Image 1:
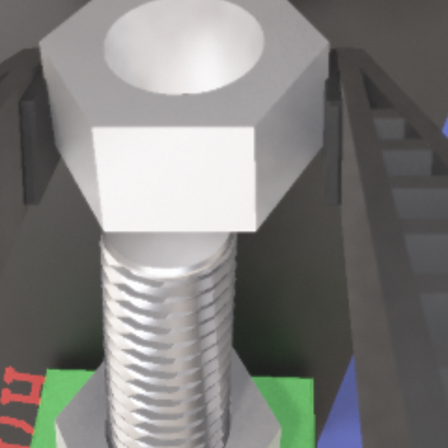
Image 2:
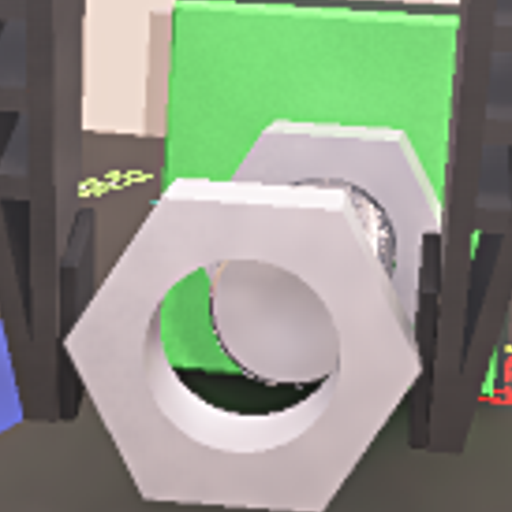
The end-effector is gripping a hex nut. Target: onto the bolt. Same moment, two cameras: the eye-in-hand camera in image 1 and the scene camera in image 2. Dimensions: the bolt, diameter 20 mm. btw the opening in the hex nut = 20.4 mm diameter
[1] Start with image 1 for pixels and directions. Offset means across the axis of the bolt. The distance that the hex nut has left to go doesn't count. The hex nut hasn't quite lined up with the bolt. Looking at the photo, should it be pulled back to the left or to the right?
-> It should be pulled back to the left.
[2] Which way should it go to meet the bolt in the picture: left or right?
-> Left
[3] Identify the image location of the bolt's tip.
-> (168, 218)
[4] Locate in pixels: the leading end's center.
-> (189, 142)
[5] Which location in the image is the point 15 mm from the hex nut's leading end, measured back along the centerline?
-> (184, 54)
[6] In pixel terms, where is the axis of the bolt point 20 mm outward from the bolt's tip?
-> (168, 110)
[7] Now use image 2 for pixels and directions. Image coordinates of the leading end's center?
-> (251, 326)
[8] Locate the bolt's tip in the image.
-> (290, 307)
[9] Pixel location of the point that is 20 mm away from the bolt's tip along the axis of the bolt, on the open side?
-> (272, 339)
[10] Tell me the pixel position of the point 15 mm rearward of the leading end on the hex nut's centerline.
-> (243, 352)
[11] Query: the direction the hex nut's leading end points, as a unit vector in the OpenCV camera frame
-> [0.08, -0.11, 0.99]
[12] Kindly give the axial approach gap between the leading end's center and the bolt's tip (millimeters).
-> 14.7 mm
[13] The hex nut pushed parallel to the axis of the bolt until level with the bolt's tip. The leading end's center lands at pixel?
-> (265, 304)
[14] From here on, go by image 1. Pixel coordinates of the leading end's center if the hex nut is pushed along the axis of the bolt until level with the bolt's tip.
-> (188, 220)
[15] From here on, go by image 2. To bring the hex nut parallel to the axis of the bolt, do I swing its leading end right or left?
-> right
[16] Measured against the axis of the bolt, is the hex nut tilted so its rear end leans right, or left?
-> right
